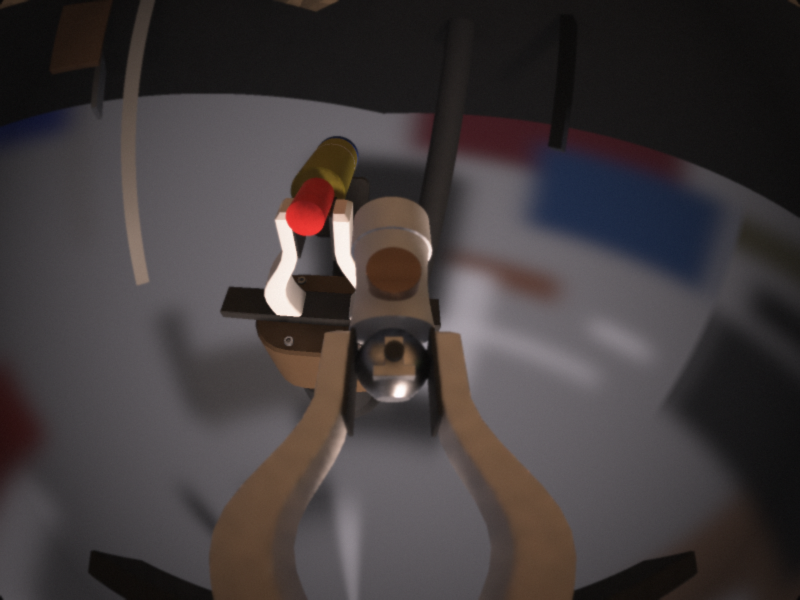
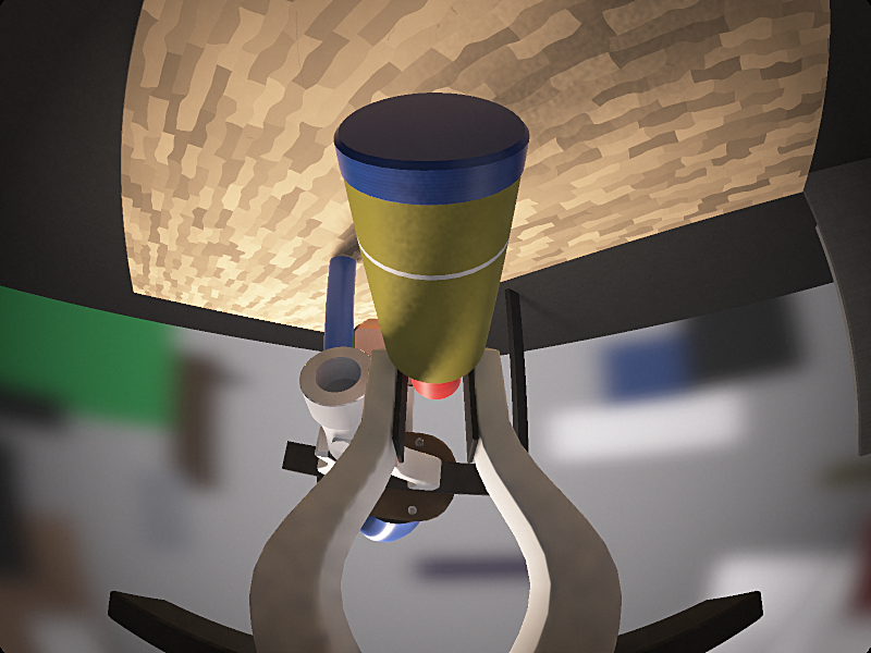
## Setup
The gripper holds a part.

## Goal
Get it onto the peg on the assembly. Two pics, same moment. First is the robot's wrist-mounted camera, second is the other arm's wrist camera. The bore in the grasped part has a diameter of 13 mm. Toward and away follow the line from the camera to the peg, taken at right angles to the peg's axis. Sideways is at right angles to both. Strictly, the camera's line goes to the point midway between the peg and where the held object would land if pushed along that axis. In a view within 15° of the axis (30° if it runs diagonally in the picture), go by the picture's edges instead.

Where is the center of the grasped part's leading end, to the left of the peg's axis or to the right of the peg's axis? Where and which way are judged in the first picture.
right
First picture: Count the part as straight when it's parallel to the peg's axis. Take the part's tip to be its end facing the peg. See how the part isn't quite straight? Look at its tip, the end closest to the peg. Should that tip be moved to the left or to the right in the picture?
Right
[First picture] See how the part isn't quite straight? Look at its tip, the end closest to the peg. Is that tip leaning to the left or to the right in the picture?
Left
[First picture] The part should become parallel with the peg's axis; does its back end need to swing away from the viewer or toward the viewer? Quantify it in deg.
16° toward
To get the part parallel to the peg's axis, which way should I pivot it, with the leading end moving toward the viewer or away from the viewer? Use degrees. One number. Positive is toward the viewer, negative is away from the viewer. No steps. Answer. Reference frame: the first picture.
-16
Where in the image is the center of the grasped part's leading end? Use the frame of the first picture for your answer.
[391, 223]
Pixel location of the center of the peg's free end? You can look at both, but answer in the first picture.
[304, 218]
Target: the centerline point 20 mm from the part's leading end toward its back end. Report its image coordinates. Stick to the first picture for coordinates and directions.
[391, 281]
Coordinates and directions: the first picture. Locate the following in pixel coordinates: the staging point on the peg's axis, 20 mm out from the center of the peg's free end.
[287, 256]
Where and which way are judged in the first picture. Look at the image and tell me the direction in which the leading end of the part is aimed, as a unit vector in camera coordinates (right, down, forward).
[-0.02, -0.88, 0.48]
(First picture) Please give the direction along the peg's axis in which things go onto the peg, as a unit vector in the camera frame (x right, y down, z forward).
[-0.01, -0.70, 0.72]
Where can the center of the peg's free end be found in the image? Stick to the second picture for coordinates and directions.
[436, 376]
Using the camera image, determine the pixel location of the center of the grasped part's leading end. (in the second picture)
[337, 373]
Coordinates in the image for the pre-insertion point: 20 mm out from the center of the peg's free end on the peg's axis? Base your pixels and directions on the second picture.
[436, 403]
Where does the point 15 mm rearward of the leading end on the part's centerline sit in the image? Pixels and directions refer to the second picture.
[346, 406]
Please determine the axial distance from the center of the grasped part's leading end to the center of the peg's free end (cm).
0.33
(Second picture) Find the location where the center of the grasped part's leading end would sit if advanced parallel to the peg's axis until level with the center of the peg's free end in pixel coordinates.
[334, 368]
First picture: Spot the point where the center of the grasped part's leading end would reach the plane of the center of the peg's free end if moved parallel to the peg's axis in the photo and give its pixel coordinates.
[391, 218]
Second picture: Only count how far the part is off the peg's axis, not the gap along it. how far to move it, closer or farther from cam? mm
closer, 11.4 mm
